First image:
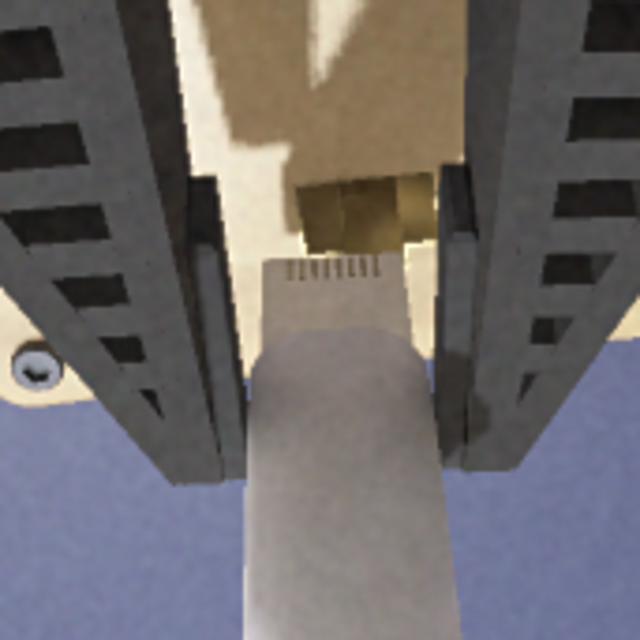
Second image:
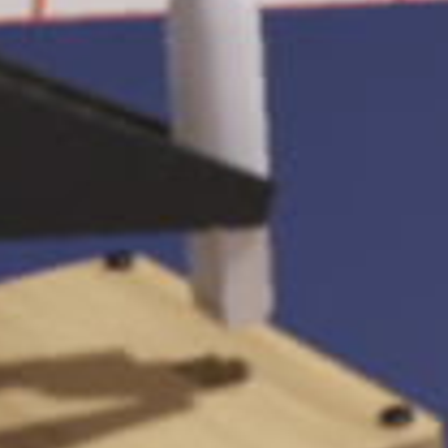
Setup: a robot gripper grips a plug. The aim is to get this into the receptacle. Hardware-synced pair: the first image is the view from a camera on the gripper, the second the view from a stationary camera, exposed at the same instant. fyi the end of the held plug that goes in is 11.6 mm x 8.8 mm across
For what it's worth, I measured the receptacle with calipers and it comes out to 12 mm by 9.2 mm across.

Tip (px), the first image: [333, 288]
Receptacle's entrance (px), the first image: [368, 213]
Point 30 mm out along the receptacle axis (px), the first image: [387, 405]
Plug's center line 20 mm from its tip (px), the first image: [341, 425]
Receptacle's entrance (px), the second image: [211, 371]
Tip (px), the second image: [229, 314]
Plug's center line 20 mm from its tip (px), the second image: [221, 182]
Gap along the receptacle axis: 10 mm
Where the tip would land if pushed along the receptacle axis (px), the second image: [233, 376]
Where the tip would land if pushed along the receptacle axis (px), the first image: [330, 233]
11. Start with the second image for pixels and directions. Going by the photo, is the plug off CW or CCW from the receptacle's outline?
It's off 5° CW.
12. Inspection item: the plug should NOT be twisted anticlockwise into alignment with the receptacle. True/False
False
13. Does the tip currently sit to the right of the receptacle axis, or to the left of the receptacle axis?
Right
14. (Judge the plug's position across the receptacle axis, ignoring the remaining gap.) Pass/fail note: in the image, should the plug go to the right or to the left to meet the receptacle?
To the left
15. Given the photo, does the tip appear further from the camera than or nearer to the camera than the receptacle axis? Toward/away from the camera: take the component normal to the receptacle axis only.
Nearer
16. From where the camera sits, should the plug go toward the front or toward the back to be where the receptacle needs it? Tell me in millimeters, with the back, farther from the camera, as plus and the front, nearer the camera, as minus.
+2 mm
